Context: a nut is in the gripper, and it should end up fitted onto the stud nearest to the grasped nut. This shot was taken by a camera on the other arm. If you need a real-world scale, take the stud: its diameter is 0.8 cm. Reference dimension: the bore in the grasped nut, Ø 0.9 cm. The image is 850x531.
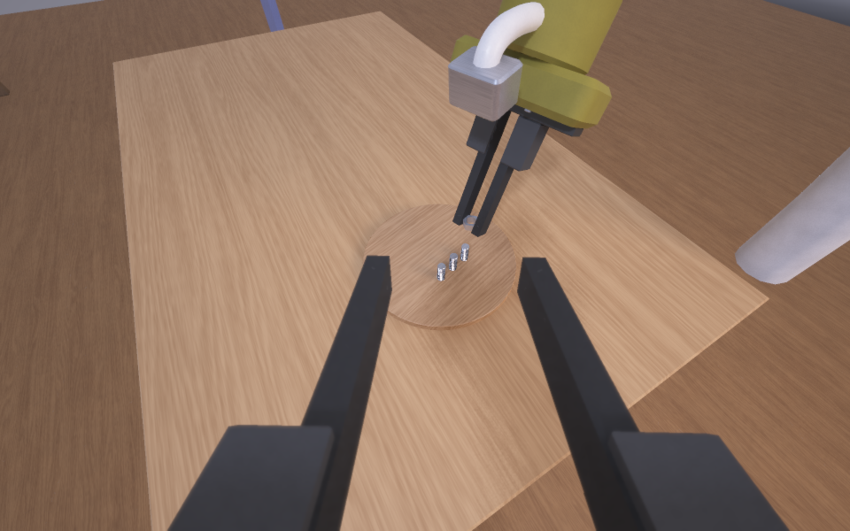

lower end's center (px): (471,225)
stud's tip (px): (465,246)
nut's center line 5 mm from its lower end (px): (471,221)
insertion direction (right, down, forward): [-0.01, 0.58, 0.81]
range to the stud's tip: 33.1 cm
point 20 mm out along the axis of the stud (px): (467,232)
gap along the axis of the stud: 30.6 mm
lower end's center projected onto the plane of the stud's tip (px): (467,247)
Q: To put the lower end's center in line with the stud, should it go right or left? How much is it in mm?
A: left, 2.5 mm
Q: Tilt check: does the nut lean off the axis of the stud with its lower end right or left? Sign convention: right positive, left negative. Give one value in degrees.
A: +5
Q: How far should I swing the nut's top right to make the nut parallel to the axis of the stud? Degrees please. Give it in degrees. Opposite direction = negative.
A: +5
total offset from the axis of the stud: 2.7 mm
